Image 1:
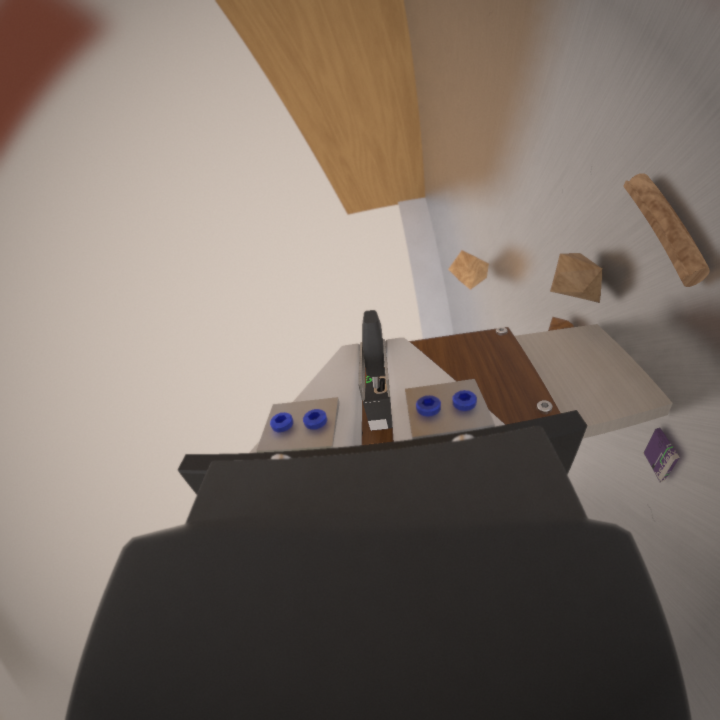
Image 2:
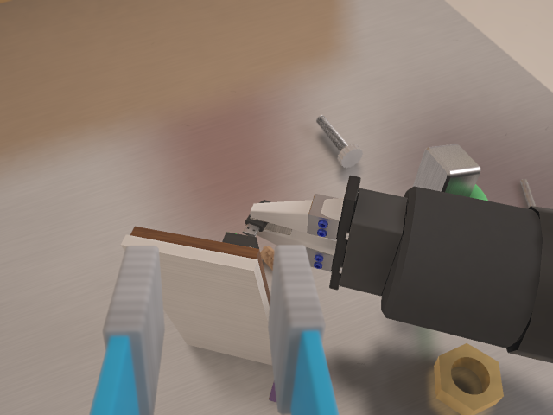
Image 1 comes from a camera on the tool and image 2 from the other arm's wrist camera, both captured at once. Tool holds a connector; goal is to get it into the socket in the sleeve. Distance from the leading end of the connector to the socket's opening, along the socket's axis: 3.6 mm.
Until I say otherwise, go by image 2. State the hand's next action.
Tilt the connector's rear end 11° left and 5° toward the camera, pivoting on its tip. Roll it 5° clockwise, as seen from its rear end. Shift the connector 1.8 mm left and 1.6 mm away from the camera. Then slide it straight in.
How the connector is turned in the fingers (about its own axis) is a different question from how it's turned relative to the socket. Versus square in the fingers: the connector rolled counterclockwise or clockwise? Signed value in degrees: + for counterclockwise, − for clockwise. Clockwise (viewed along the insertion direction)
0
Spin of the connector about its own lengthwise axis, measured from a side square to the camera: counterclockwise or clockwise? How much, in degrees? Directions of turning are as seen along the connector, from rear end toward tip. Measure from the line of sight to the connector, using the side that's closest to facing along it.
Can't tell exactly from this view: probably between 32° clockwise and 0°. A closer look or another angle would help.
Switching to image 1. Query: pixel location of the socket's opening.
(381, 384)
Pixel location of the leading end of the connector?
(376, 380)
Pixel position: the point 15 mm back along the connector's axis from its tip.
(373, 347)
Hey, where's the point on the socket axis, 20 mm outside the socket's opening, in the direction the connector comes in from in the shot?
(369, 337)
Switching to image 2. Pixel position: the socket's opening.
(243, 240)
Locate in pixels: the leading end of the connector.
(248, 234)
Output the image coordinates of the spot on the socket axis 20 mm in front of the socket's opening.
(253, 212)
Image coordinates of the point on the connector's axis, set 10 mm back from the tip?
(256, 222)
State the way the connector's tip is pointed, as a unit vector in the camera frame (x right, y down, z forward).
[-0.42, 0.65, -0.63]
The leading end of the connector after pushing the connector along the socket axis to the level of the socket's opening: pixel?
(246, 239)
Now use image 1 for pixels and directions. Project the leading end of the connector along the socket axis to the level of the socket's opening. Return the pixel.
(378, 388)
